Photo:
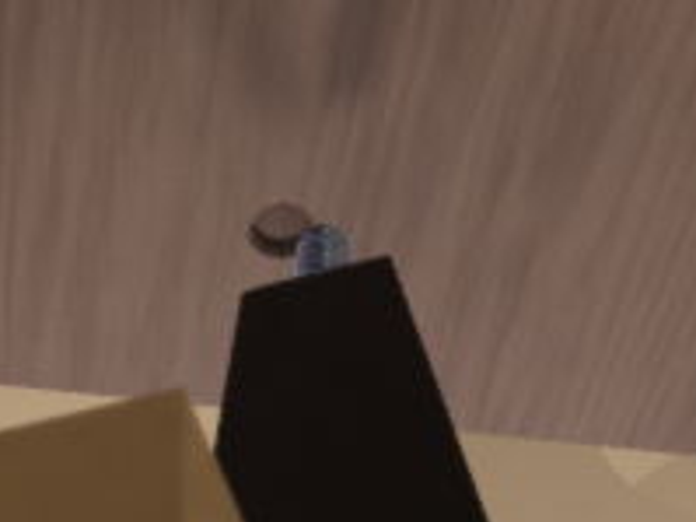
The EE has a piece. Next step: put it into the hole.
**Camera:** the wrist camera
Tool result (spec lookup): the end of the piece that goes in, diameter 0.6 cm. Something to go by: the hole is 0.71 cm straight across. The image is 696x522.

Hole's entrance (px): [282, 230]
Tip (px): [324, 246]
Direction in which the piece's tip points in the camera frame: [0.11, -0.49, 0.86]
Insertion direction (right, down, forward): [0.02, -0.63, 0.77]
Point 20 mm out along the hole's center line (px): [284, 342]
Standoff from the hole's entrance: 8 mm
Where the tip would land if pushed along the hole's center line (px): [321, 202]
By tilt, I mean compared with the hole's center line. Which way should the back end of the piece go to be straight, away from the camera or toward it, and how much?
Away from the camera, 10 degrees.
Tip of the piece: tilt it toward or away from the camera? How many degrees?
Toward, 10°
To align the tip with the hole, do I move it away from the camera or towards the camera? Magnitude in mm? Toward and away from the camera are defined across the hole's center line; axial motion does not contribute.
4 mm away
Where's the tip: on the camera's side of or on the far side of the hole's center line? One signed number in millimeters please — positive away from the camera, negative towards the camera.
-4
